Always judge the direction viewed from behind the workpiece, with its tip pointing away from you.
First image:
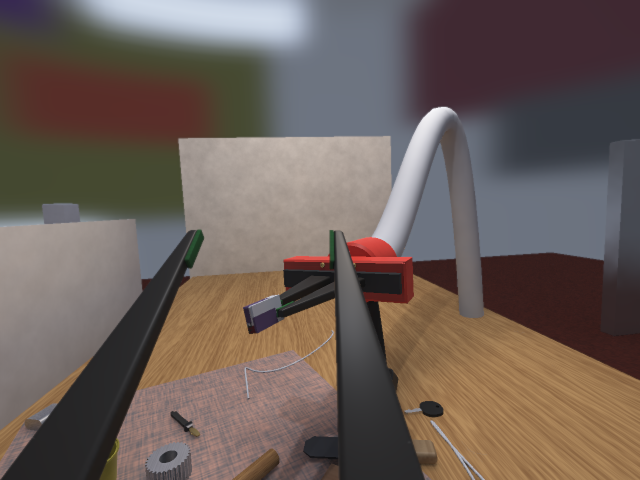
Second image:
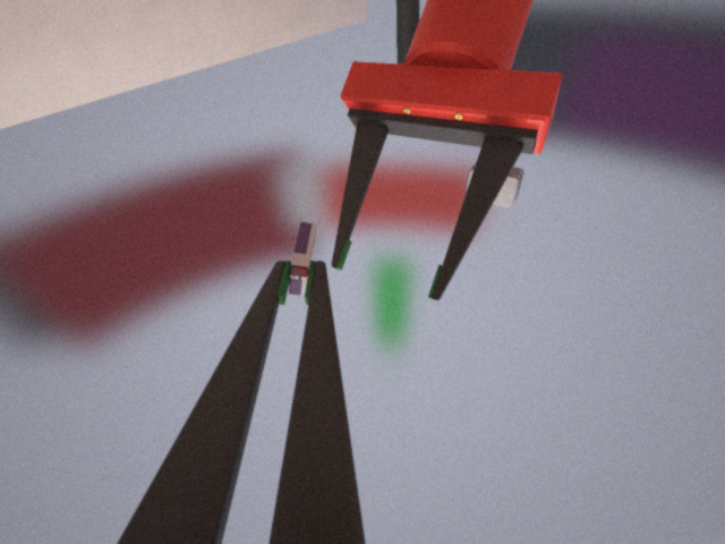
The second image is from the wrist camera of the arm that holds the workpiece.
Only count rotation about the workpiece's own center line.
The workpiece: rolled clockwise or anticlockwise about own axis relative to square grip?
Clockwise
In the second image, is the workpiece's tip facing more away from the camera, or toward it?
Away
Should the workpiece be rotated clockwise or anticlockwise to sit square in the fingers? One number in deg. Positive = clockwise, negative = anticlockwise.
-11
